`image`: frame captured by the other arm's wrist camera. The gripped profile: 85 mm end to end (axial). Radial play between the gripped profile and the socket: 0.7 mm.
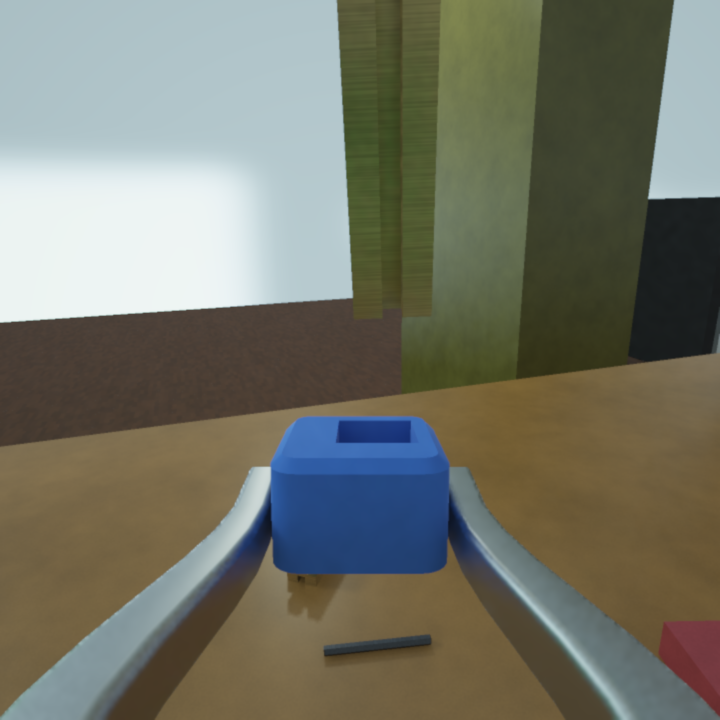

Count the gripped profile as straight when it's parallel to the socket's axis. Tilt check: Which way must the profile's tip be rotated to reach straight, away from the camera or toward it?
The tip must be rotated 22° toward the camera.
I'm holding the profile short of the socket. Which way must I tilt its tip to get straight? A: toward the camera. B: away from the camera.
A
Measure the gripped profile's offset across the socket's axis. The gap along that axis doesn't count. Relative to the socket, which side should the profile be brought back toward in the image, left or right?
Left
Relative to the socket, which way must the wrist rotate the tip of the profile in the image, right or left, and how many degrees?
Left, 2 degrees
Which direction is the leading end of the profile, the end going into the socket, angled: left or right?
right
